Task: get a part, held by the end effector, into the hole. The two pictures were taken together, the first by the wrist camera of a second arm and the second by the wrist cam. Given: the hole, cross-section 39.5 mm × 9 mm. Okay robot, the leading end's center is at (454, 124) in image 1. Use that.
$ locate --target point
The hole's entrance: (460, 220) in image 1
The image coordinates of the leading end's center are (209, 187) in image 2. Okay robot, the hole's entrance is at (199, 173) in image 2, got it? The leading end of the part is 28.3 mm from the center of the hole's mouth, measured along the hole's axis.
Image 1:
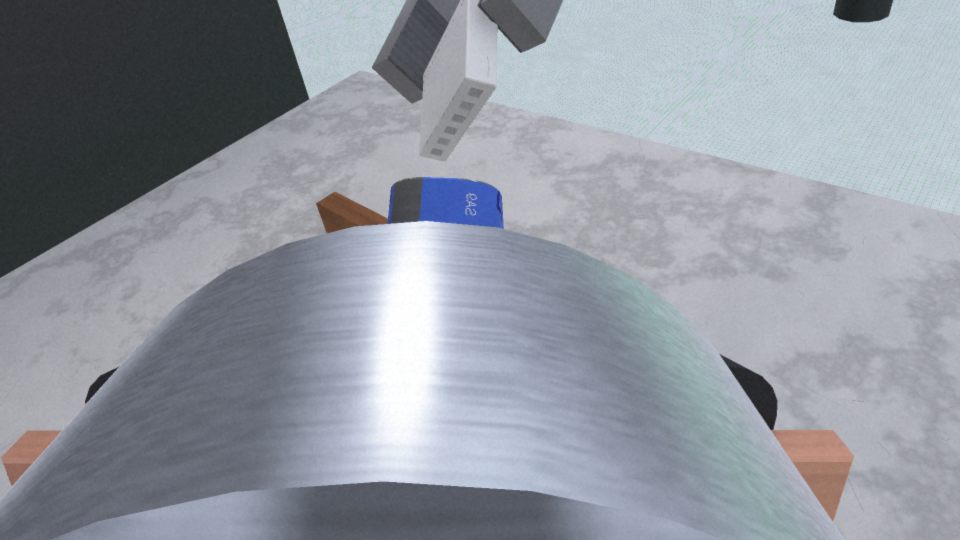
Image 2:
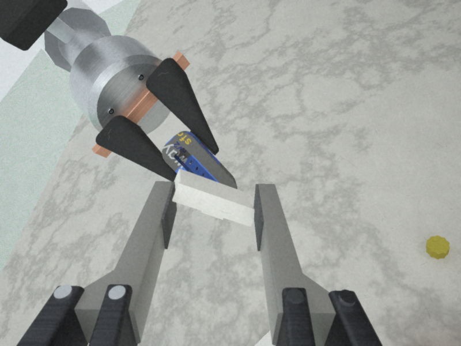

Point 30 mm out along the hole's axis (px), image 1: (468, 109)
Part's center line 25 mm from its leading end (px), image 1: (457, 48)
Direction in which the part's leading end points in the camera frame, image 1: [-0.02, 0.93, -0.36]
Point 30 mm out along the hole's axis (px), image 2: (197, 185)
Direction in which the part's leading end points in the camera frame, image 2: [-0.18, -0.27, 0.95]
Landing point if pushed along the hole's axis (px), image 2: (210, 175)
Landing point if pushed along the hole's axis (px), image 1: (446, 226)
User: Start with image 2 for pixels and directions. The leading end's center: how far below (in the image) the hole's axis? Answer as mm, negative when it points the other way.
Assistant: 1.5
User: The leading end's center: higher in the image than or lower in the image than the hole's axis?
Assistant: Lower
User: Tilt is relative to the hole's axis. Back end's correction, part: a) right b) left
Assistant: b
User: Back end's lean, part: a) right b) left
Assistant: a
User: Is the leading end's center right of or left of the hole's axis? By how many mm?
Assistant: Right, 6.8 mm
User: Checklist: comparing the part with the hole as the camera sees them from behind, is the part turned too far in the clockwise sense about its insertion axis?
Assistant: No
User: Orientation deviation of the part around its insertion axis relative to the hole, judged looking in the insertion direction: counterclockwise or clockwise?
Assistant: counterclockwise
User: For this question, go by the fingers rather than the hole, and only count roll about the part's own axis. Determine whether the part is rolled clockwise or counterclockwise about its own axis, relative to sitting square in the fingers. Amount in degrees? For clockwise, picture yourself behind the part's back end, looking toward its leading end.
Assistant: Clockwise, 22°
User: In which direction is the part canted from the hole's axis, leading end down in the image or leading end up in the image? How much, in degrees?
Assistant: Up, 4°
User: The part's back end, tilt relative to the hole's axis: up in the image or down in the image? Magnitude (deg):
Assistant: Down, 4°
